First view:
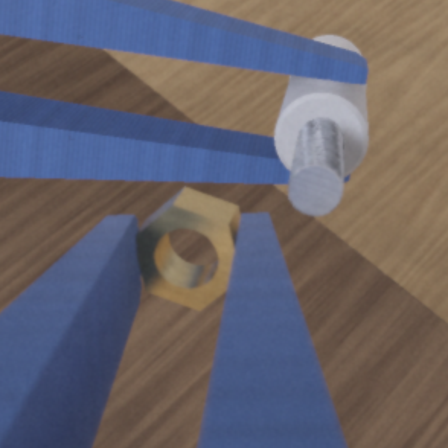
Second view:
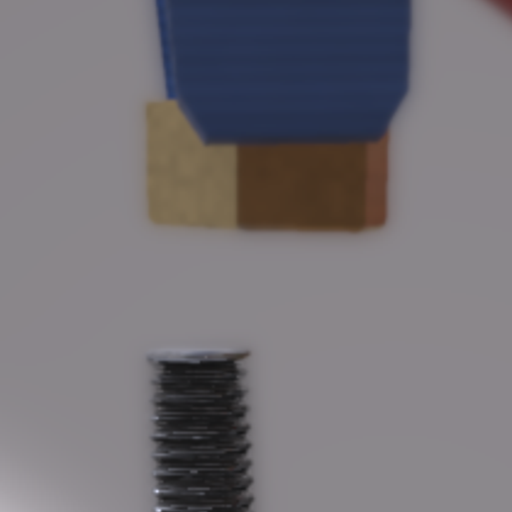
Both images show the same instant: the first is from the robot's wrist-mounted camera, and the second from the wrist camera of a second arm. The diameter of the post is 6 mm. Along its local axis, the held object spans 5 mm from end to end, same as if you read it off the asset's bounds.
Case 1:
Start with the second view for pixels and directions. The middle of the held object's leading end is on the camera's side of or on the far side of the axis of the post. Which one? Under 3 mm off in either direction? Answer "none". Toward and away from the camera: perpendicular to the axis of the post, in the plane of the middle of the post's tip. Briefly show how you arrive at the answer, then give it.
The second view: leading end at [270, 229], post at [198, 349]
The first view: leading end at [198, 237], post at [315, 190]
Let g be the gap along the axis, d the offset away from the second view's camera, and s the offset to the right in the second view
s ≈ 3.6 mm
In the second view it looks 5.2 mm out along the axis: 1.0 g + 0.04 d = 5.2
In the first view it looks -11.1 mm across the axis (right is positive): 1.0 d + 0.06 s = -11.1
Solving: g = 5.7 mm, d = -11.3 mm
Final answer: Camera's side
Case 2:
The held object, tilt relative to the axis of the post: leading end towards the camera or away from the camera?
Away
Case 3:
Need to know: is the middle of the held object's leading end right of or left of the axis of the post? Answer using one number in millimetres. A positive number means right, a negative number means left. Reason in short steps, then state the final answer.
Leading end at [270, 229], post at [198, 349]
Gap along the axis ≈ 5.7 mm
Pushed straight on, it lands at [273, 358]
Its miss has a component of 74.8 px right
Scale that way ≈ 20.57 px/mm
Offset = 74.8 / 20.57 = 3.6 mm
Final answer: 3.6
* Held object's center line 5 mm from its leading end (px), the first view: [186, 258]
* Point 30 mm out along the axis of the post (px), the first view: [299, 326]
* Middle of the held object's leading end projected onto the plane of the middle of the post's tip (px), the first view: [207, 216]
